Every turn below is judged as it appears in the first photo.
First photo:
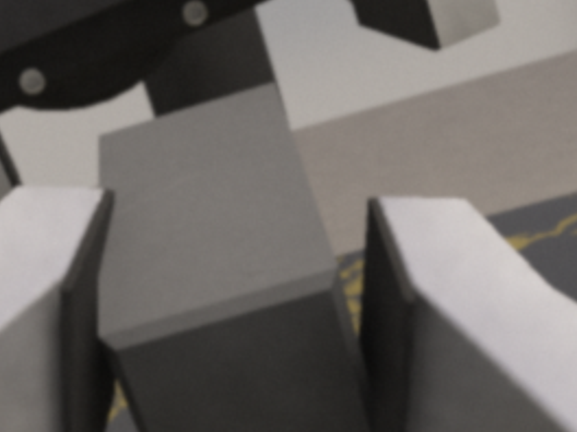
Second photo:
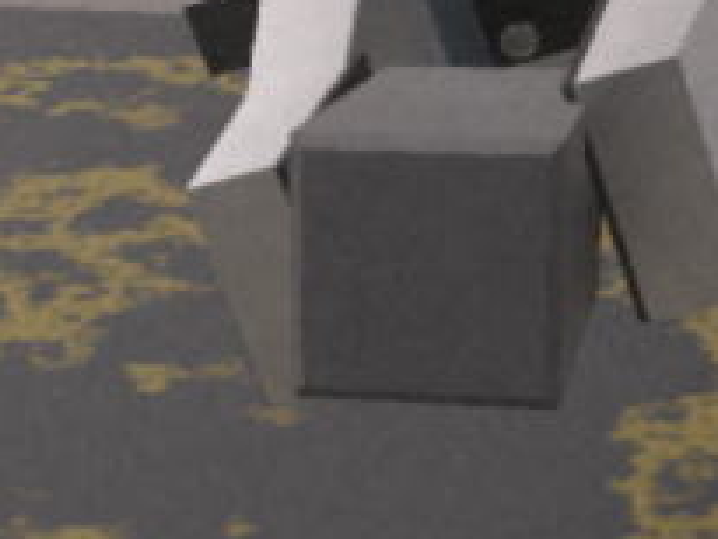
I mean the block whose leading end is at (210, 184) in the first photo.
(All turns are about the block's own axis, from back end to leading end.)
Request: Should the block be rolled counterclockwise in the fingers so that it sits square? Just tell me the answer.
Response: No
